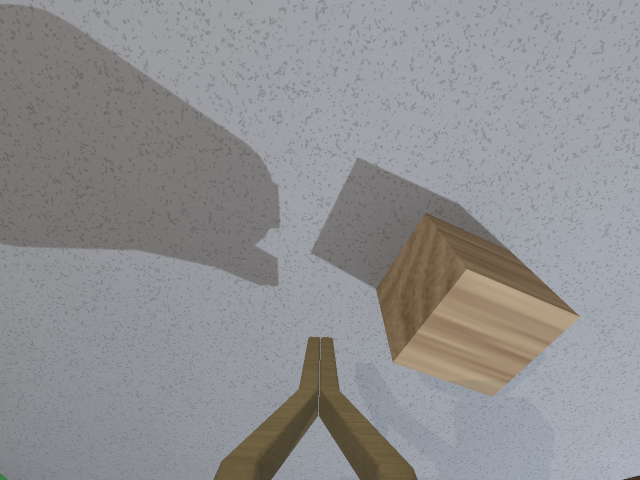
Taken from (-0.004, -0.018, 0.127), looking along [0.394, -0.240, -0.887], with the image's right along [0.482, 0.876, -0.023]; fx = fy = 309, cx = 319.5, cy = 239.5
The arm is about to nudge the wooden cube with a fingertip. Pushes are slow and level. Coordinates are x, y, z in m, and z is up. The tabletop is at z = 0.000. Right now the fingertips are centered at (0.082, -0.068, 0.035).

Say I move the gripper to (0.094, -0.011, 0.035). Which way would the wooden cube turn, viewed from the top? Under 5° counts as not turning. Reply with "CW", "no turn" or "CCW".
CCW

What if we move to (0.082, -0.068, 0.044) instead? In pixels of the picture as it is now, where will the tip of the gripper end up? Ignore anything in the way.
(319, 368)

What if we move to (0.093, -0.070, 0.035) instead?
(327, 370)
